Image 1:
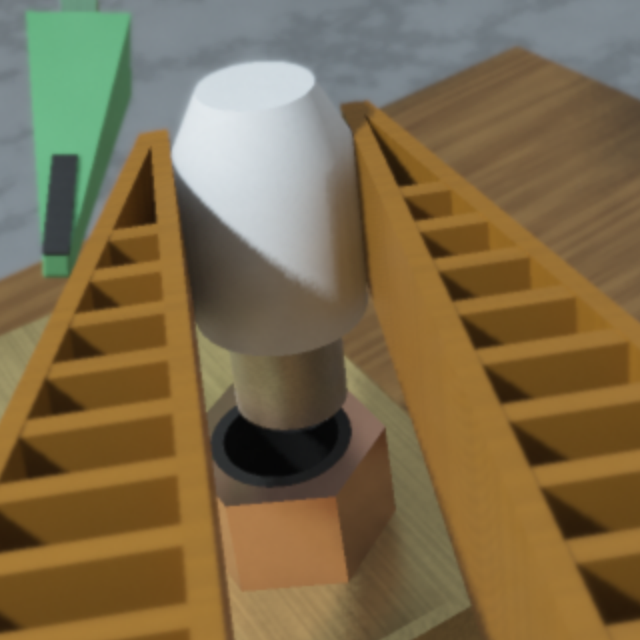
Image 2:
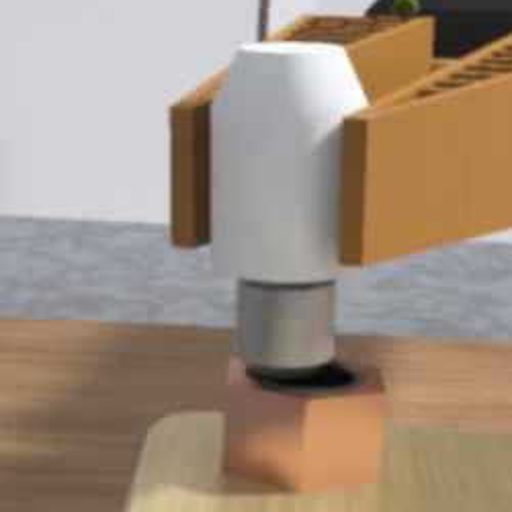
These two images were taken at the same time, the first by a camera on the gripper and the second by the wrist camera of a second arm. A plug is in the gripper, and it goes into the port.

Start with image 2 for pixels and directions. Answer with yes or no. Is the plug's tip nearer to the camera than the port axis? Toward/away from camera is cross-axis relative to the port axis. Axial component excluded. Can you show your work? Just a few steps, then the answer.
Image 2: tip at [284, 367], port at [305, 374]
Image 1: tip at [293, 408], port at [280, 436]
Let g be the gap along the axis, d the offset away from image 2's camera, and s the offset to the right in image 2
s ≈ -2.9 mm
In image 2 it looks 0.8 mm out along the axis: 0.96 g + 0.27 d = 0.8
In image 1 it looks 2.9 mm out along the axis: 0.76 g - 0.61 d - 0.24 s = 2.9
Solving: g = 1.4 mm, d = -1.9 mm
So: yes

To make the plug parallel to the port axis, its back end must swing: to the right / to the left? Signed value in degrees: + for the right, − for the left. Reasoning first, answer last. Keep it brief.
Tip at [284, 367]
30 mm back along its center line: [288, 139]
If it were straight, that would be at [301, 138]
The difference has a component of 12.6 px to the left
At about 7.93 px/mm, that's 12.6 / 7.93 = 1.6 mm
Its back end leans asin(1.6 / 30) = 3° that way, so its tip points to the right
So: 3

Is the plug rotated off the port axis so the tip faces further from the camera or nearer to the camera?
further
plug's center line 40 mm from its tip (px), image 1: [255, 96]
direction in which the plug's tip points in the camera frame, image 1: [0.11, 0.92, 0.38]
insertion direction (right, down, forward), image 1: [0.14, 0.89, 0.43]
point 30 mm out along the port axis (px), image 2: [323, 149]
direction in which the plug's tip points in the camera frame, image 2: [0.00, 0.94, 0.34]
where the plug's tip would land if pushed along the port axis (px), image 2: [283, 376]
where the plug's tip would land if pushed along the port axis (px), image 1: [295, 417]

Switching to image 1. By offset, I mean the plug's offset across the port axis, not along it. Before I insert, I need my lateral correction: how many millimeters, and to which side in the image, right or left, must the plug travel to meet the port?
2.0 mm, left

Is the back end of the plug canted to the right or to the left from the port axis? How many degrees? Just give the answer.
right, 2°
